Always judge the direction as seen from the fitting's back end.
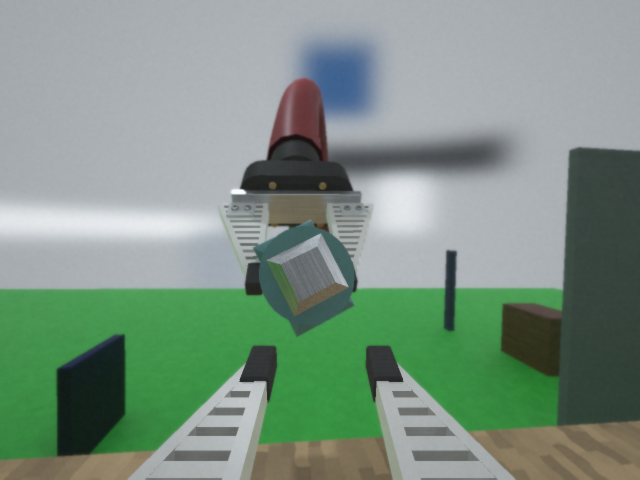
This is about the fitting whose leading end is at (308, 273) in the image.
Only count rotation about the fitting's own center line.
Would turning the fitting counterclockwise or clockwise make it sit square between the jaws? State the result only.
Counterclockwise
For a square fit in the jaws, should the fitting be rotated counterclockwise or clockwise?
Counterclockwise
